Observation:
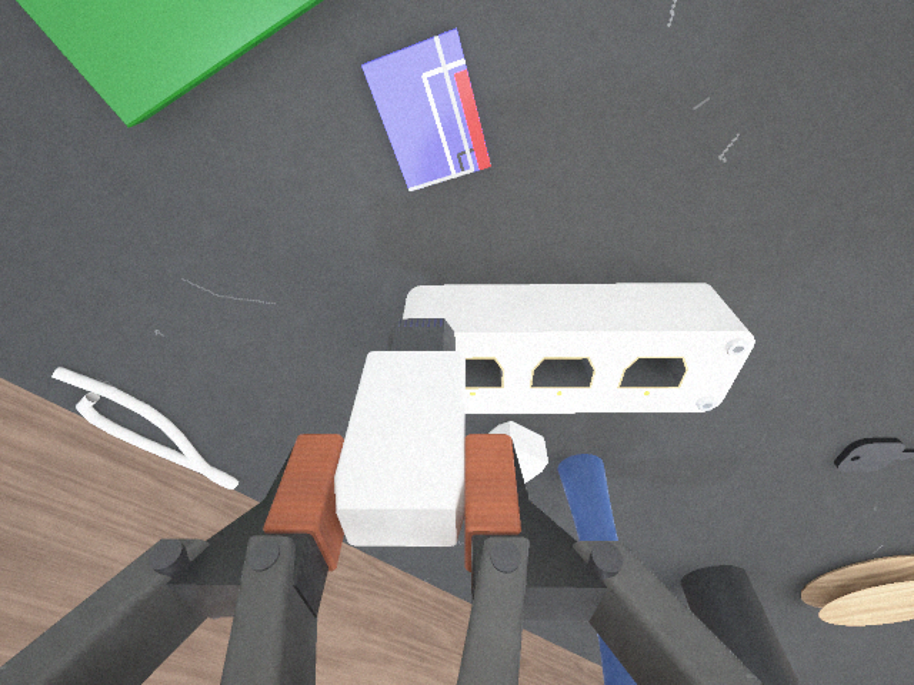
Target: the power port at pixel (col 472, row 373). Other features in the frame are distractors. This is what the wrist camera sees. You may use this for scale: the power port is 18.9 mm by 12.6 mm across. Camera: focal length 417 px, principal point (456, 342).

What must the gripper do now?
Shift the grasped connector 16 mm to the right and 17 mm away from the viewer. Then push it straight in.
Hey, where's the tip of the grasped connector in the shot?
(422, 335)
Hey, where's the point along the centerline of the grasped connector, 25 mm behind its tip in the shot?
(414, 400)
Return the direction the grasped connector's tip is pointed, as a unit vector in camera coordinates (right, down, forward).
[0.01, -0.64, 0.77]
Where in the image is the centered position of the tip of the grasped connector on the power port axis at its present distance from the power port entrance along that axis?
(472, 378)
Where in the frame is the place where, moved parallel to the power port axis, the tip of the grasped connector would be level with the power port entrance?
(423, 330)
